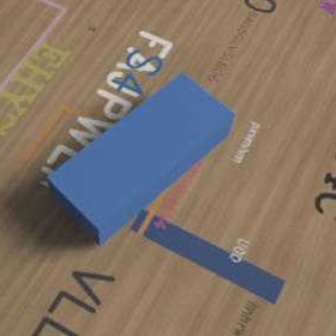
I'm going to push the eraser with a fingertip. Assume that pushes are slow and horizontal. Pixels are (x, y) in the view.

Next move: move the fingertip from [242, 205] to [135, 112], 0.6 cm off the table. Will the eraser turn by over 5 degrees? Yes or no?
Yes
